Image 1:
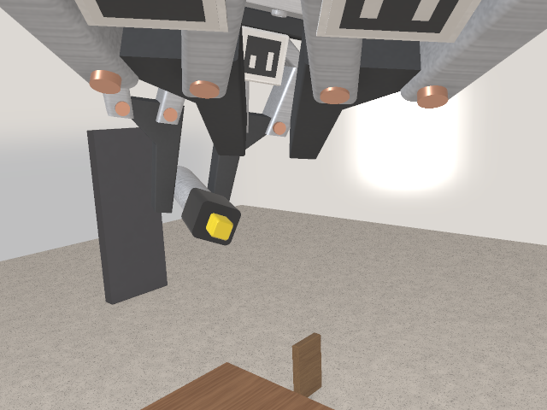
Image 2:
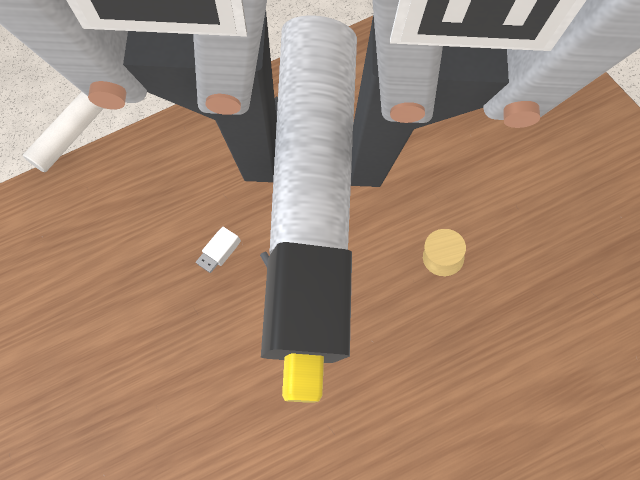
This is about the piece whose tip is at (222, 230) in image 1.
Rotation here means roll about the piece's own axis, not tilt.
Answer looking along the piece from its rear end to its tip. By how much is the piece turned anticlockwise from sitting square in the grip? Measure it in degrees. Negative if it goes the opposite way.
13

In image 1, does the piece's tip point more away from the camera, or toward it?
toward
